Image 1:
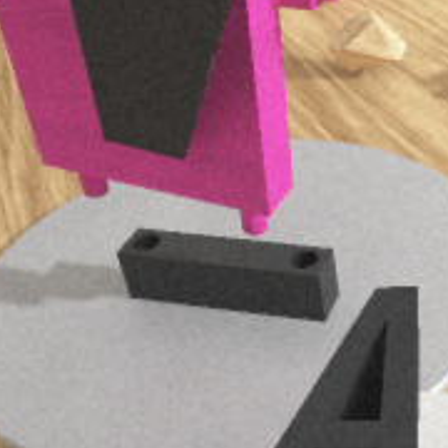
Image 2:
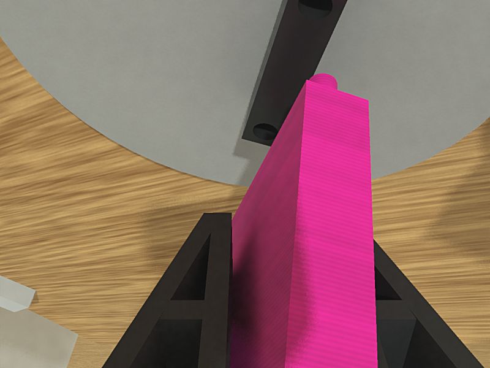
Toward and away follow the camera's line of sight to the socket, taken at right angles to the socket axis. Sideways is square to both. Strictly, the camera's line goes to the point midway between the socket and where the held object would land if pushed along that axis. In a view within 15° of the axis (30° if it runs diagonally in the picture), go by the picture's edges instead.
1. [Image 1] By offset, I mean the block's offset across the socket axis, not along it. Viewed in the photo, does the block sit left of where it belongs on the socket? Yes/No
Yes

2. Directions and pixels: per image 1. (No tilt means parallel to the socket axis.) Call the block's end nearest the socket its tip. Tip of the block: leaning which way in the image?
Left

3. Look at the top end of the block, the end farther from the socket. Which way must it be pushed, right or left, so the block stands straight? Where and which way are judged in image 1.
Left

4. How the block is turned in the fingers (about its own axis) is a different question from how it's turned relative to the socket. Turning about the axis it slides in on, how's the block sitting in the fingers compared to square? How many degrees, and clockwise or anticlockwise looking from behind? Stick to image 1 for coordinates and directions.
17 degrees clockwise

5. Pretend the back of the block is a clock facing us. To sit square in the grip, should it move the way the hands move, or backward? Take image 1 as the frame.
It should move backward, 17°.

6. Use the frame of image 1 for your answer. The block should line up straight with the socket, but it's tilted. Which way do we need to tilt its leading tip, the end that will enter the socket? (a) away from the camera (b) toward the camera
b

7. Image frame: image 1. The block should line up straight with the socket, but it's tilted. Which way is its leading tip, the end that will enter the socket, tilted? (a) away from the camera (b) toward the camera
a

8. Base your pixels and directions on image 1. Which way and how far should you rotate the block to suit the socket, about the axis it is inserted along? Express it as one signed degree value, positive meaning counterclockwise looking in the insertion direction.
+5°
